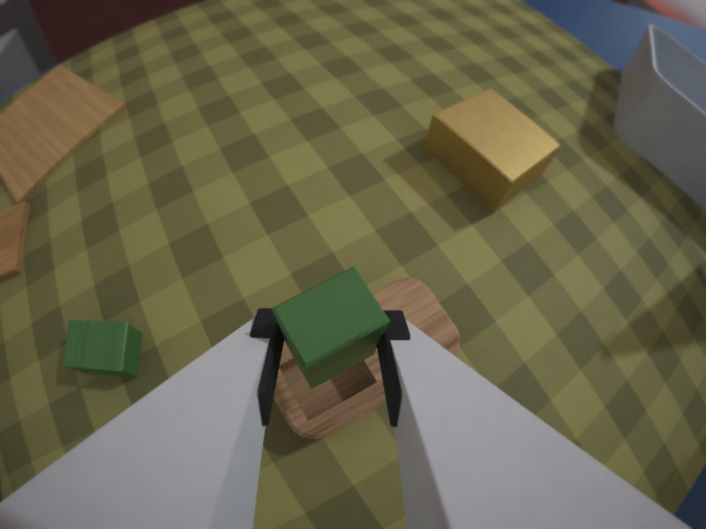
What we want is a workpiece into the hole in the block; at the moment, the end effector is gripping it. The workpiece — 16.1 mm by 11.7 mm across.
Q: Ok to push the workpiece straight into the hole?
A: Yes. It's lined up and straight, so guide it straight in.
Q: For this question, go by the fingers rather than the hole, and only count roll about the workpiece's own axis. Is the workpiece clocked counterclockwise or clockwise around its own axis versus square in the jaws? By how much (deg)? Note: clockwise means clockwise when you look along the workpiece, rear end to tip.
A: counterclockwise, 30°
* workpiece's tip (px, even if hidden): (330, 350)
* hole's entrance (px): (327, 374)
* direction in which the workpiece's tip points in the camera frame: [-0.06, 0.45, 0.89]
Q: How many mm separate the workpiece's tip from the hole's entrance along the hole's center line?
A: Hard to tell from nearly end-on: probably 11 to 23 mm. A side view would settle it.
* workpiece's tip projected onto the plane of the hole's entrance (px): (330, 367)
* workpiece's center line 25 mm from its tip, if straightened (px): (330, 315)
